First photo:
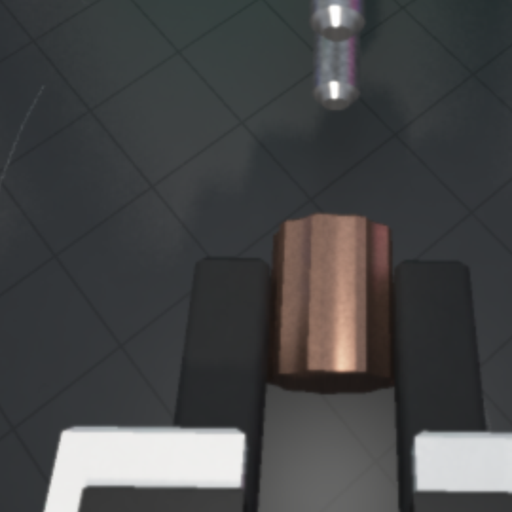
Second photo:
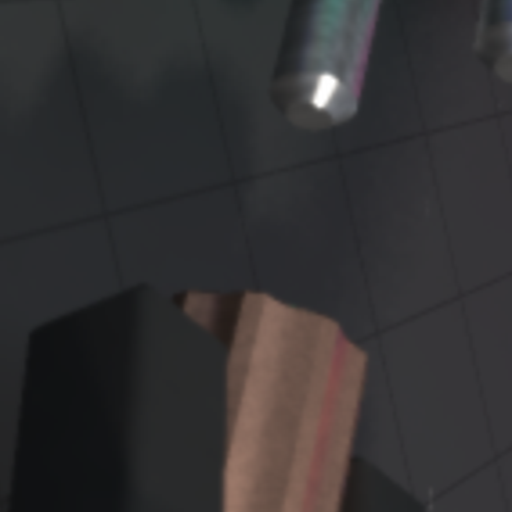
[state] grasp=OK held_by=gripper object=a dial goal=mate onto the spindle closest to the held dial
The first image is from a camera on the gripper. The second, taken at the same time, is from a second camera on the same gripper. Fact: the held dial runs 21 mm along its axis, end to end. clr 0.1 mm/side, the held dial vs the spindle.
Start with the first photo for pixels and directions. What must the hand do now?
It's lined up and straight, so slide it straight on.
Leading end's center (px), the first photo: (333, 234)
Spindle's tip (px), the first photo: (335, 104)
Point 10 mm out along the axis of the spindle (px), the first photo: (334, 163)
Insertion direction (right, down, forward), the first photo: [0.01, -0.90, 0.44]
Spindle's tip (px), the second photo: (309, 116)
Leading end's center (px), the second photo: (256, 342)
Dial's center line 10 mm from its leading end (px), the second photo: (228, 465)
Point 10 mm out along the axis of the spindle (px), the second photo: (285, 219)
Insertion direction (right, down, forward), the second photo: [0.21, -0.83, 0.52]
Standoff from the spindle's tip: 21.0 mm
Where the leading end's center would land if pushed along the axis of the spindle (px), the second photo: (309, 116)
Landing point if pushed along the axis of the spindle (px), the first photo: (335, 104)

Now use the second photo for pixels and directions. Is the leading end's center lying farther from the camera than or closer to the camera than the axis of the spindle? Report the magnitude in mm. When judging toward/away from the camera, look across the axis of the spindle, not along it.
0.0 mm
